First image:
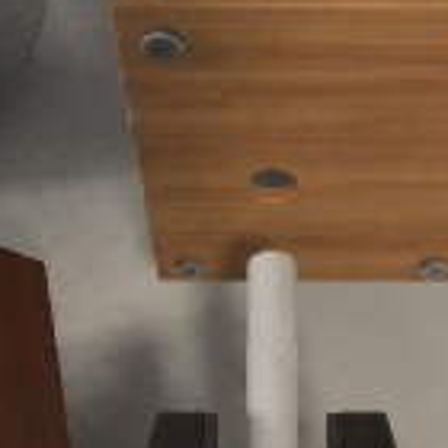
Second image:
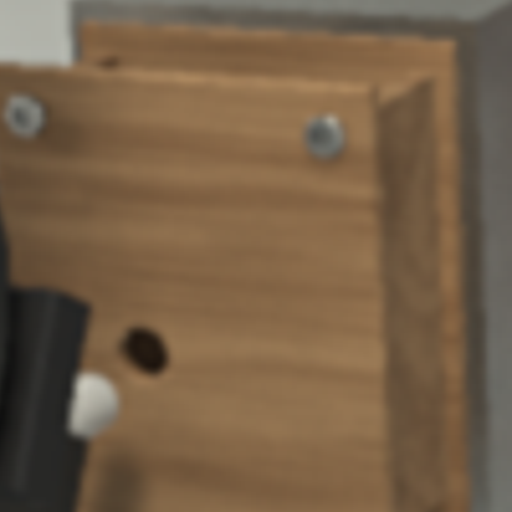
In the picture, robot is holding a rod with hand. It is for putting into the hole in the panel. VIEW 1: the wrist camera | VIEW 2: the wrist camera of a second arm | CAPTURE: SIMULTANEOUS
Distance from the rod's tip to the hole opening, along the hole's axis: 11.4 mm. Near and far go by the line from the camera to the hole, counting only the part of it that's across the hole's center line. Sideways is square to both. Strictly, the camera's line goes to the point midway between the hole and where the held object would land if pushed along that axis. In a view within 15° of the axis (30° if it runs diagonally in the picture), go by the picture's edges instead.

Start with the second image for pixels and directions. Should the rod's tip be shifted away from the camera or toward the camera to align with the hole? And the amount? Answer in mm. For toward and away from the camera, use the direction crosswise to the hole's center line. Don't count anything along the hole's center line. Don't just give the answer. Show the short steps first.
The second image: leading end at [95, 401], hole at [142, 354]
The first image: leading end at [271, 262], hole at [272, 186]
Let g be the gap along the axis, d the offset away from the second image's camera, and s the offset downward in the second image
s ≈ 1.6 mm
In the second image it looks 7.4 mm out along the axis: 0.56 g + 0.83 d = 7.4
In the first image it looks 10.3 mm out along the axis: 0.8 g + 0.33 d + 0.49 s = 10.3
Solving: g = 11.4 mm, d = 1.2 mm
So: Toward, 1.2 mm
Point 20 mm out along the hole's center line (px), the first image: [272, 309]
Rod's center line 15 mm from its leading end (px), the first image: [271, 359]
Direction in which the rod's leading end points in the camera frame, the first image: [0.00, -0.87, 0.50]
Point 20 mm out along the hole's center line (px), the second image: [57, 409]
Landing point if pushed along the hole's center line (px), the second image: [142, 370]
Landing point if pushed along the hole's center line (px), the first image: [271, 194]
